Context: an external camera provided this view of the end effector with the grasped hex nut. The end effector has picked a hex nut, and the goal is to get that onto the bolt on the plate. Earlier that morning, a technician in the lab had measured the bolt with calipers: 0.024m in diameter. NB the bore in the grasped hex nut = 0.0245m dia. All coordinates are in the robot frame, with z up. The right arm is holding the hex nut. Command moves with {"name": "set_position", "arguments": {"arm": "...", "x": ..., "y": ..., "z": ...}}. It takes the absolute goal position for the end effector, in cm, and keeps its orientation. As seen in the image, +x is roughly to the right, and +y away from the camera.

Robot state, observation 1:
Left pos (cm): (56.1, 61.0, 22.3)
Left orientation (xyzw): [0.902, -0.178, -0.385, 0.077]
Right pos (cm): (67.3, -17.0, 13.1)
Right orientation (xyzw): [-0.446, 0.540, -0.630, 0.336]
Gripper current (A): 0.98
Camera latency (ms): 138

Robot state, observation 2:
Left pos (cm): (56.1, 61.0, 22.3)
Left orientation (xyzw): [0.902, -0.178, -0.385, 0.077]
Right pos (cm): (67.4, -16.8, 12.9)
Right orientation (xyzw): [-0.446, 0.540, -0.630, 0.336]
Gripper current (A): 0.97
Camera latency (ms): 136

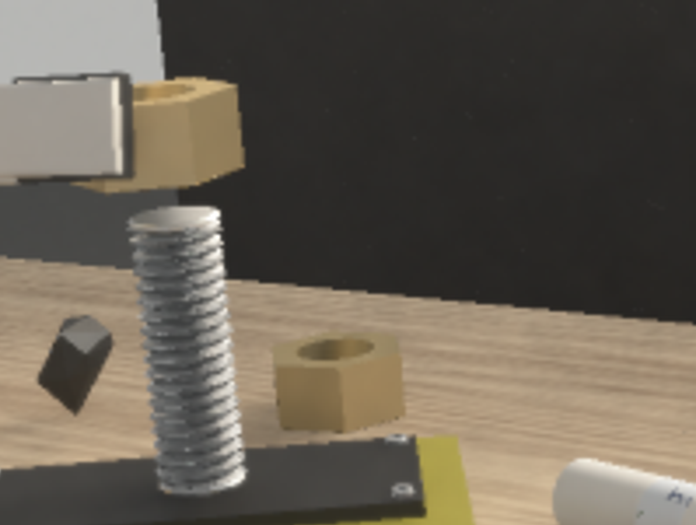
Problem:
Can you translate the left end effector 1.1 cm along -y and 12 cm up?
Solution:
{"name": "set_position", "arguments": {"arm": "left", "x": 56.1, "y": 59.9, "z": 34.3}}
